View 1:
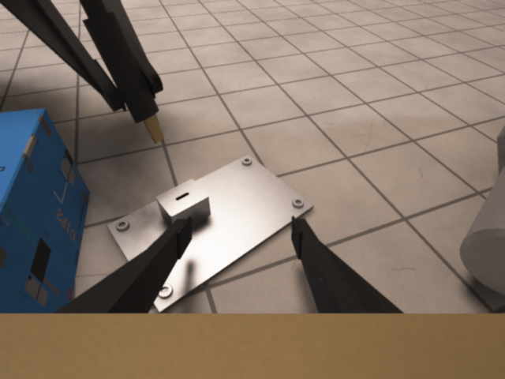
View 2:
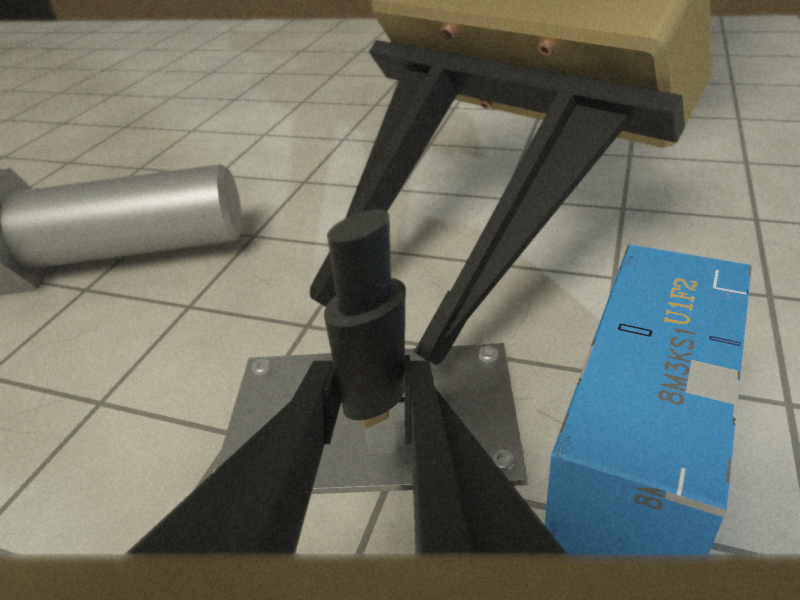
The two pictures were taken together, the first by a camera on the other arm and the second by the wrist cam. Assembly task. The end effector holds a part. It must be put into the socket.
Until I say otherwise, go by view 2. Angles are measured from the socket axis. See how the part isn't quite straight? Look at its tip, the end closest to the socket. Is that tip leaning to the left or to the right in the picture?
Left

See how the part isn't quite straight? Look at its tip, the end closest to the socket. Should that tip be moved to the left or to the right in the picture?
Right

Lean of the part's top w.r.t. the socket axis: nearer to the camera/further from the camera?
nearer

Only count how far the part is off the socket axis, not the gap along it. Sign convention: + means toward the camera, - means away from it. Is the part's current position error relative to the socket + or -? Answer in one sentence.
The error is +.

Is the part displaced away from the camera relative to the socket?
No

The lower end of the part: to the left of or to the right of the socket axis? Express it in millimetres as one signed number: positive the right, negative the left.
-6

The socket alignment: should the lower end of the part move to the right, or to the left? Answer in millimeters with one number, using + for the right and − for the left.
6

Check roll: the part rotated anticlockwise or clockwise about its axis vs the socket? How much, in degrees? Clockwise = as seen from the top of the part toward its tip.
28 deg anticlockwise

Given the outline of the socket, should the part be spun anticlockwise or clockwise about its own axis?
clockwise

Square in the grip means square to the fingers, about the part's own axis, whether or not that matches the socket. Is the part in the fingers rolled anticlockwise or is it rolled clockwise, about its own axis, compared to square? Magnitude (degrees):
28 deg anticlockwise
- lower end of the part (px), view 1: (159, 140)
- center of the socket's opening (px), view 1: (182, 196)
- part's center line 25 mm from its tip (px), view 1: (132, 84)
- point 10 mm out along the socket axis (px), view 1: (178, 179)
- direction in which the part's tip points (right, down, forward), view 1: [0.27, 0.80, 0.53]
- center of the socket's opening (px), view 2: (400, 399)
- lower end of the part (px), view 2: (375, 420)
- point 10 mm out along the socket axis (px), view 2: (396, 372)
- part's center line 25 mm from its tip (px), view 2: (371, 371)
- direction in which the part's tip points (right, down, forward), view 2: [0.00, 0.53, 0.85]
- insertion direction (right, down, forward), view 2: [0.09, 0.78, 0.62]
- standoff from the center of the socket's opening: 16 mm
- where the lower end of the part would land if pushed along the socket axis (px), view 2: (383, 466)
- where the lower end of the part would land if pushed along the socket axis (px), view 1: (166, 168)
